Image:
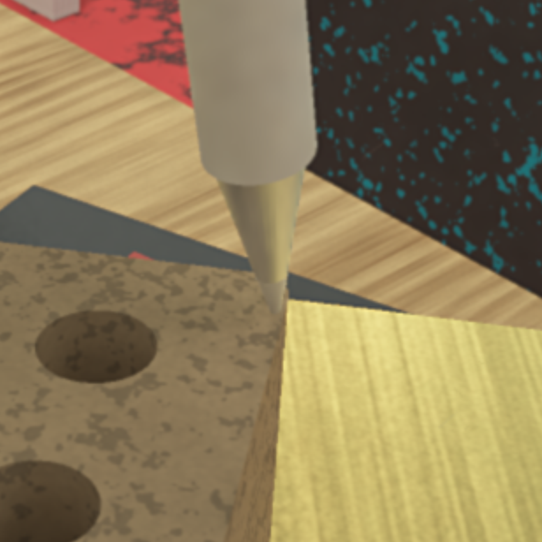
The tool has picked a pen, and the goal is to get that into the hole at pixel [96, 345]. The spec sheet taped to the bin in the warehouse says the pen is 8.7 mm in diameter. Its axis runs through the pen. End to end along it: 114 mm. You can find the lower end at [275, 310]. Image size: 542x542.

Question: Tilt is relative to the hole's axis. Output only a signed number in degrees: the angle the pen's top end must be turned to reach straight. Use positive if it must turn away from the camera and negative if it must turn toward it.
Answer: 5

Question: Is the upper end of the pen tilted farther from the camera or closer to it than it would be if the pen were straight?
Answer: closer

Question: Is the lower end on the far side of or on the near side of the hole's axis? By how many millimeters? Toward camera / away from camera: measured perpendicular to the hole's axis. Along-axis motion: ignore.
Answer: far side, 5 mm

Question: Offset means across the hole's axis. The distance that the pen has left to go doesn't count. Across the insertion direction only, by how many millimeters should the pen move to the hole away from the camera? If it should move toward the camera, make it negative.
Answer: -5 mm

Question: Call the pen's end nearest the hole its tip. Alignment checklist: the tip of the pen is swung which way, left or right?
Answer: right
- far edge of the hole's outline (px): [99, 310]
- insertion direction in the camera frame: [0.04, 0.77, 0.64]
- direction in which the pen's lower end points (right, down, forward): [0.18, 0.71, 0.68]
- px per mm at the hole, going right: 12.5

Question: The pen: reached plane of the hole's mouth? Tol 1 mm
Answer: yes
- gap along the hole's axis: 0 mm
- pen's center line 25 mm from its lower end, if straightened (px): [294, 25]
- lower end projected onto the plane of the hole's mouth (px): [275, 312]
